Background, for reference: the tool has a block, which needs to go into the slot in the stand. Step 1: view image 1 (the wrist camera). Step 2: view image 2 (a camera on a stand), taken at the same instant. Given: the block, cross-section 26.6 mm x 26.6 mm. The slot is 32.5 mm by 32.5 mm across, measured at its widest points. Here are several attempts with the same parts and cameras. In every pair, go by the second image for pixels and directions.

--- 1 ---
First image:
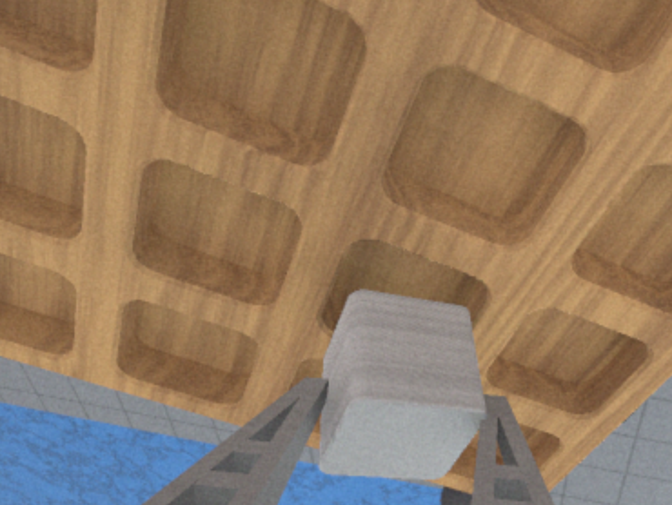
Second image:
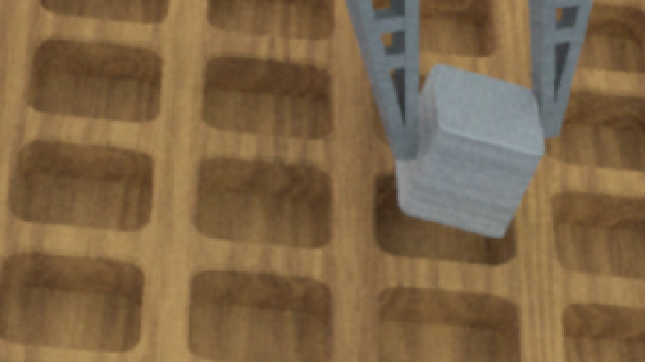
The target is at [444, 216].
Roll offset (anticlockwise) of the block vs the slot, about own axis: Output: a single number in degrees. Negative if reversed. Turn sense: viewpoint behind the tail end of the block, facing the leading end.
2

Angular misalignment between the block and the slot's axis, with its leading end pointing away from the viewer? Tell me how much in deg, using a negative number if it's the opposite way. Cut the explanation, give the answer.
-2

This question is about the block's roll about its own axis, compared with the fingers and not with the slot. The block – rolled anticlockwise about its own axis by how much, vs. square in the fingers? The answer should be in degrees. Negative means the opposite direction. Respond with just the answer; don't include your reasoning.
-20
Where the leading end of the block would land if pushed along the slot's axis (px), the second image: [443, 218]
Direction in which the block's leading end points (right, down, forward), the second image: [-0.35, 0.74, 0.58]
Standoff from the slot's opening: 7.5 mm

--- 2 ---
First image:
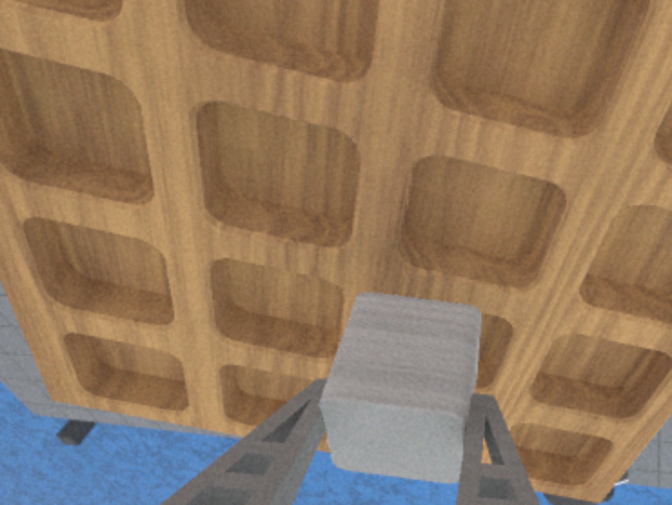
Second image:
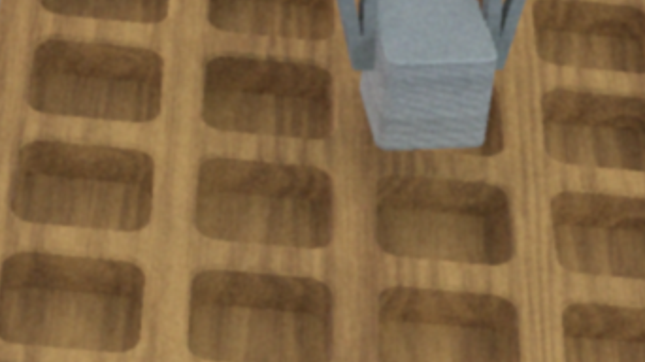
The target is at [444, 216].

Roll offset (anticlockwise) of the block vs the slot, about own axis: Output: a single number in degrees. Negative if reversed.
10

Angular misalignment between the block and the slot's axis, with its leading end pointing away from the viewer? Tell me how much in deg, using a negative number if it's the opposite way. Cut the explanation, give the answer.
2

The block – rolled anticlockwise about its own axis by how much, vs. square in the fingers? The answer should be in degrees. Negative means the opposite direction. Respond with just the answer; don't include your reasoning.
0
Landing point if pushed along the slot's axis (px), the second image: [413, 161]
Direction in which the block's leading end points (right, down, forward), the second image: [-0.11, 0.75, 0.65]
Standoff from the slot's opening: 13.8 mm

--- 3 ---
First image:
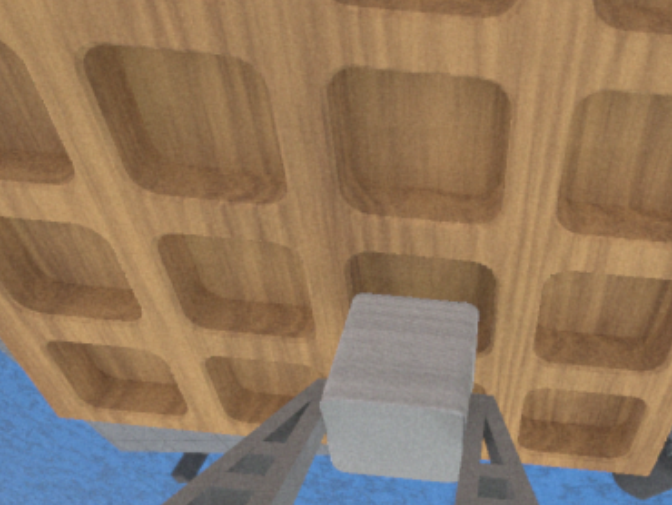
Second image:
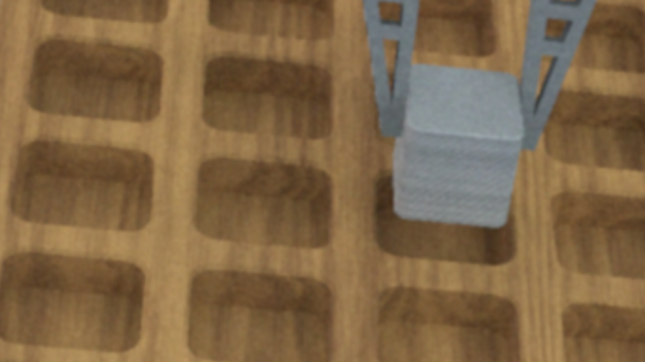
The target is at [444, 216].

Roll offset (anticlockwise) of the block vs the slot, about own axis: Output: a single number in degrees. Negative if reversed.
0

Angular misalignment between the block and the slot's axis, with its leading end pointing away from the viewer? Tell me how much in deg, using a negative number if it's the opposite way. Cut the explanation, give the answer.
0

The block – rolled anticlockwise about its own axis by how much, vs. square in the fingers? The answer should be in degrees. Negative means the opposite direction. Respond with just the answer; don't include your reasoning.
0
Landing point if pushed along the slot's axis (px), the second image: [444, 216]
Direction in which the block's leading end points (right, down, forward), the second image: [-0.14, 0.77, 0.62]
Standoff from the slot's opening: 8.0 mm

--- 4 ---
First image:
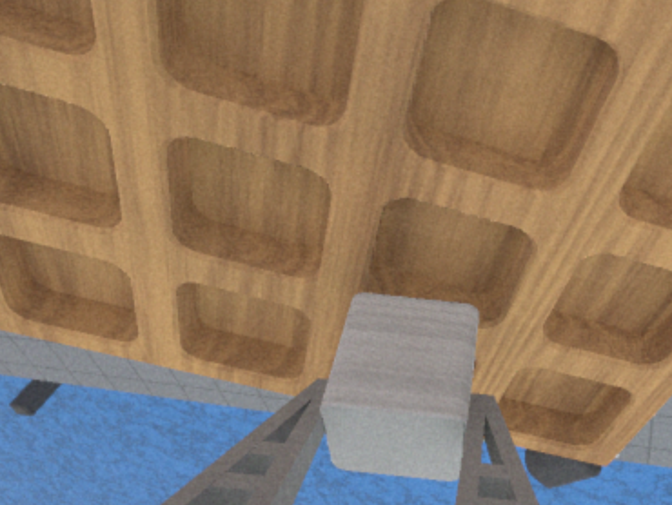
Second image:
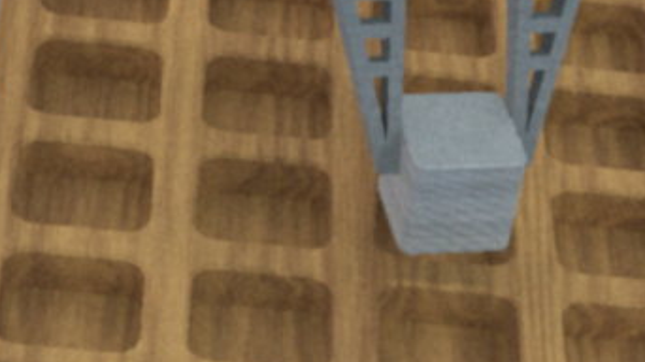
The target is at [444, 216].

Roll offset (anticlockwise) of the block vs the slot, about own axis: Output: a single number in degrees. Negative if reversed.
12

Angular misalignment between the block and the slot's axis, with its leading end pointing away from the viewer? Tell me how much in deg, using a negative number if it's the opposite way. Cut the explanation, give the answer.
2

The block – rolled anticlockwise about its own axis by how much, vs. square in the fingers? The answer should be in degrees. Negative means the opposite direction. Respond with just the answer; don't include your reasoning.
-1
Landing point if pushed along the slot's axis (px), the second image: [436, 247]
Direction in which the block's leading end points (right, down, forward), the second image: [-0.15, 0.74, 0.65]
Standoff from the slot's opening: 9.6 mm

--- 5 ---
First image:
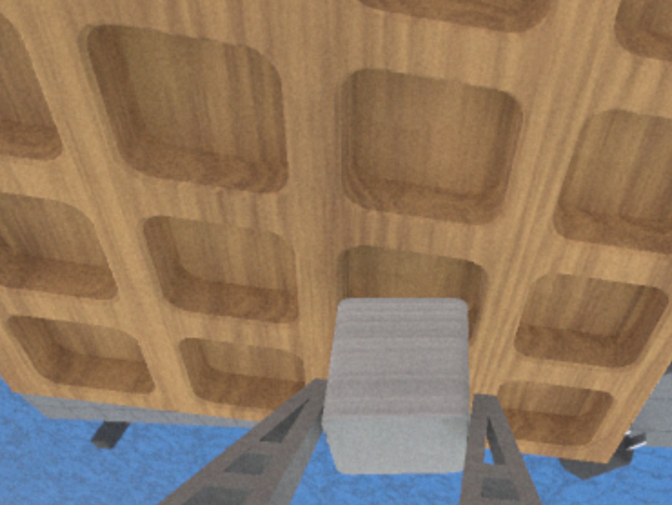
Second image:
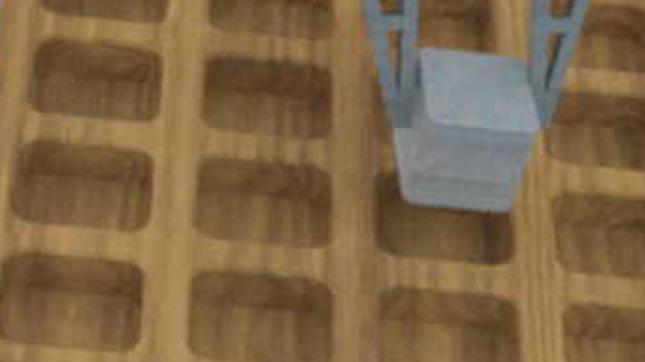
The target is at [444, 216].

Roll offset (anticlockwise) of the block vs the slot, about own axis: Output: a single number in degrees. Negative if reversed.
6

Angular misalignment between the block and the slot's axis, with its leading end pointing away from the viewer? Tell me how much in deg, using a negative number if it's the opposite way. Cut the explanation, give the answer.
4

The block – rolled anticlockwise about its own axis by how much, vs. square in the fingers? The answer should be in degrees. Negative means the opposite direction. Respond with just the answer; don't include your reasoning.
0
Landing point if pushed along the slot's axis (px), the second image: [444, 207]
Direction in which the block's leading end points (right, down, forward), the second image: [-0.24, 0.71, 0.67]
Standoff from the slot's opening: 11.1 mm

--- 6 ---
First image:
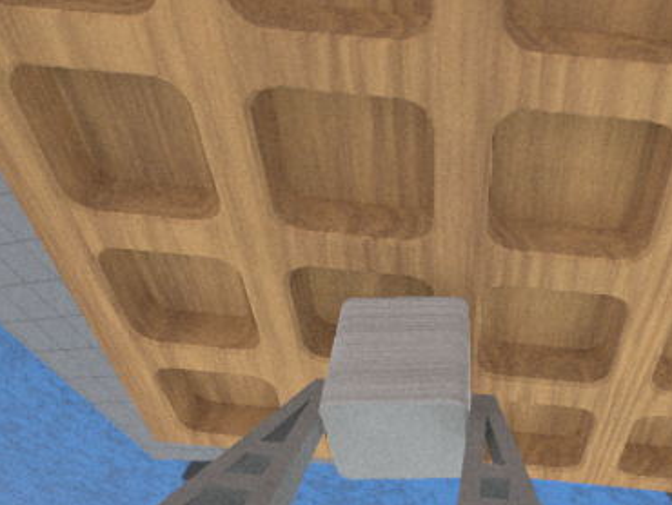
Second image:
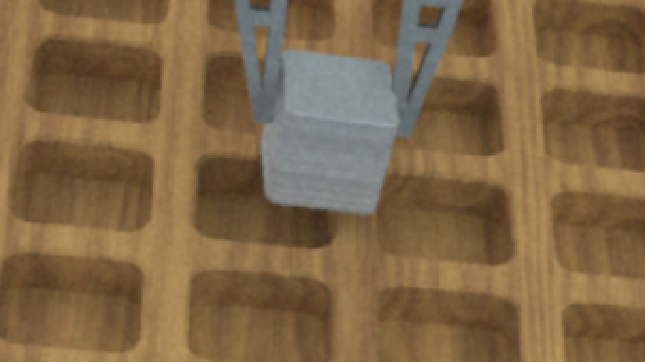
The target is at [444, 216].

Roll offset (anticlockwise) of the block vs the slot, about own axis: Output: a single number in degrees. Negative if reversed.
4

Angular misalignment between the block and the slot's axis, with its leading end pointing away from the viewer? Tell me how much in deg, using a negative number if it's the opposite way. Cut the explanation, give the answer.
-2

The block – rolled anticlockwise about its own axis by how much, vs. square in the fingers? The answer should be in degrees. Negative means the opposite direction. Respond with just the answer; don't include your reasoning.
4
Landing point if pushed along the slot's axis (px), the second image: [314, 195]
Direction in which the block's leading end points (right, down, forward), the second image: [-0.22, 0.77, 0.59]
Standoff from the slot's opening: 5.7 mm
